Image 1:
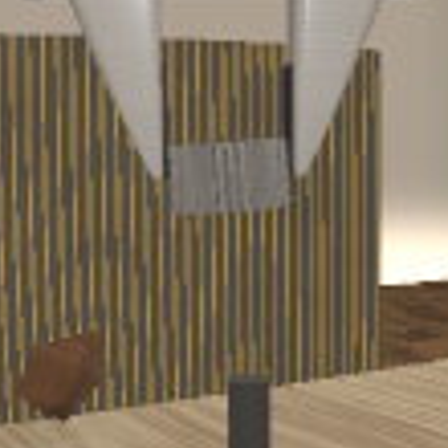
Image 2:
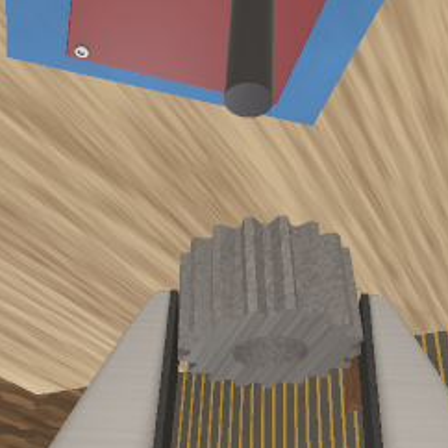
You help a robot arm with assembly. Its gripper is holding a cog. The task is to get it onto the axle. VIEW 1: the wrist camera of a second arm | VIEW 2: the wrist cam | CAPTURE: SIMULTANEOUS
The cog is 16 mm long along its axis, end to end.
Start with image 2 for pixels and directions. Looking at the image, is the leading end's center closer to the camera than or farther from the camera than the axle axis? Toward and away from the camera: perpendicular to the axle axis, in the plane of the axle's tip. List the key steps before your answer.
Image 2: leading end at (264,264), axle at (248,100)
Image 1: leading end at (231,207), axle at (248,378)
Let g be the gap along the axis, d the offset away from image 2's camera, and s the offset to the right in image 2
s ≈ 4.1 mm
In image 2 it looks 28.3 mm out along the axis: 0.71 g + 0.7 d - 0.01 s = 28.3
In image 1 it looks 42.3 mm out along the axis: 0.97 g + 0.22 d - 0.01 s = 42.3
Solving: g = 44.8 mm, d = -4.9 mm
=> Closer
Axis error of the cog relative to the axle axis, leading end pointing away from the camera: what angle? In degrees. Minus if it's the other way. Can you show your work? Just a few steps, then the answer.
Leading end at (264,264)
10 mm back along its center line: (268,317)
If it were straight, that would be at (264,317)
The difference has a component of 0.5 px closer to the camera
At about 2.67 px/mm, that's 0.5 / 2.67 = 0.2 mm
Its back end leans asin(0.2 / 10) = 1° that way, so its leading end points farther from the camera
=> 1
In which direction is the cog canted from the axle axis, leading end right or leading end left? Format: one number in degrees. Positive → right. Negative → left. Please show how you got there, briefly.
Leading end at (264,264)
10 mm back along its center line: (268,317)
If it were straight, that would be at (264,317)
The difference has a component of 4.0 px right
At about 6.06 px/mm, that's 4.0 / 6.06 = 0.7 mm
Its back end leans asin(0.7 / 10) = 4° that way, so its leading end points left
=> -4
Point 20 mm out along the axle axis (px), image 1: (247,302)
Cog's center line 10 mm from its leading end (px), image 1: (228,167)
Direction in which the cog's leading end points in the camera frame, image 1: [0.08, 0.99, 0.15]
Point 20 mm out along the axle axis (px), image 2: (245,171)
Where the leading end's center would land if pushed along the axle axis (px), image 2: (267,84)
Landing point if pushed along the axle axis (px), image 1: (233,383)
